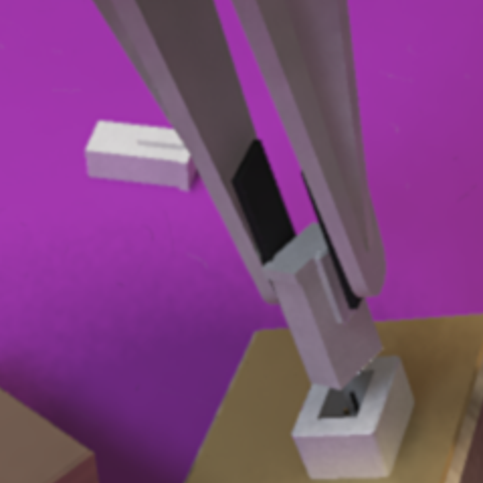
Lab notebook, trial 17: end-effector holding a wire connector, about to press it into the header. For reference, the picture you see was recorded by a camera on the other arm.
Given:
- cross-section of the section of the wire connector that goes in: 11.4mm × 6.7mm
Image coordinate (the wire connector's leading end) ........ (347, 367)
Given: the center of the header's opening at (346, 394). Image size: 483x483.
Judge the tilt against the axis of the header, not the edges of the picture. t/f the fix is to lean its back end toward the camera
true

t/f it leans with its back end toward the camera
false

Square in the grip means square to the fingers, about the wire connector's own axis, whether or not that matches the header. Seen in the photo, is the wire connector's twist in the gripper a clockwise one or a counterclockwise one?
It's a clockwise twist.

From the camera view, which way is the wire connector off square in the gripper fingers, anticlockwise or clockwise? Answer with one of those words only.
clockwise

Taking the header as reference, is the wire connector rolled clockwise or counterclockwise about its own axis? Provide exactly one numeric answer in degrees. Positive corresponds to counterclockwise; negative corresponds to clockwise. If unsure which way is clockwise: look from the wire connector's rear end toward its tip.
-23

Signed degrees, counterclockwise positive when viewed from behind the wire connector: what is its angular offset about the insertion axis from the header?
-23
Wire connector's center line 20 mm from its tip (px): (309, 264)
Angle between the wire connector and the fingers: 4°
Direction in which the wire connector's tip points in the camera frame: [0.31, 0.70, 0.64]
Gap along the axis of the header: 5.9 mm
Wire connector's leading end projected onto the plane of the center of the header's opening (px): (357, 394)
